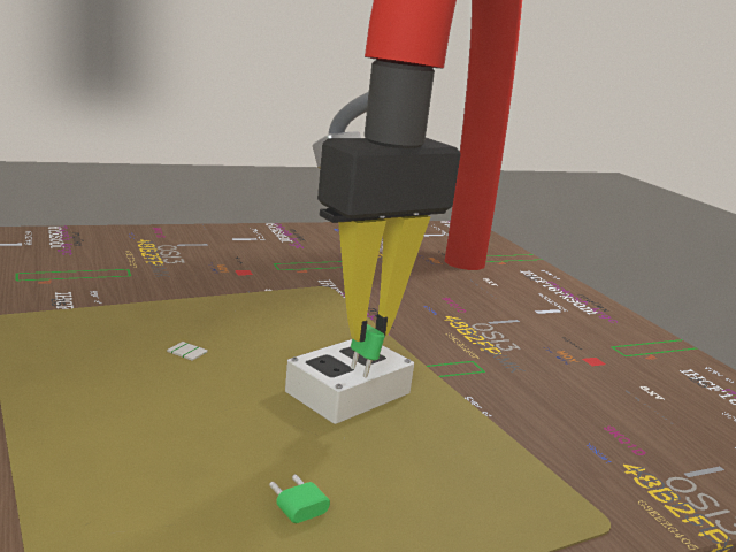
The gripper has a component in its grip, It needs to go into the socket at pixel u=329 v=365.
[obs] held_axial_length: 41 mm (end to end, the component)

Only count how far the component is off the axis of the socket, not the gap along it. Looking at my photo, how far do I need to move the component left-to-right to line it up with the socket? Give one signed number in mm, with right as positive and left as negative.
-27 mm
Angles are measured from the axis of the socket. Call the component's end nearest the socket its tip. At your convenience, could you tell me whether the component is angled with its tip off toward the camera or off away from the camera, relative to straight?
Toward
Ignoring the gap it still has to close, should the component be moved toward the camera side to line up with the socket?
No
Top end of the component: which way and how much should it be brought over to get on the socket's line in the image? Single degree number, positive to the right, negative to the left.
-9°
